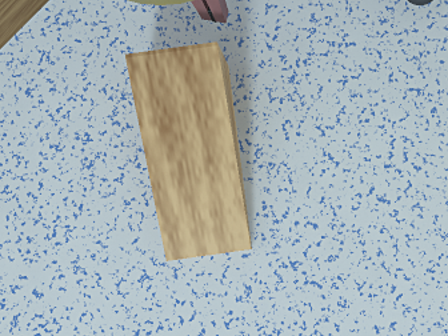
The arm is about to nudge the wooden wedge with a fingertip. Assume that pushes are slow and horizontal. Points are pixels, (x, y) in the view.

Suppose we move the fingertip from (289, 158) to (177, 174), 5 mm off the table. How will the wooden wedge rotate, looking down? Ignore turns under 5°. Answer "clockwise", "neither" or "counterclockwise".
clockwise
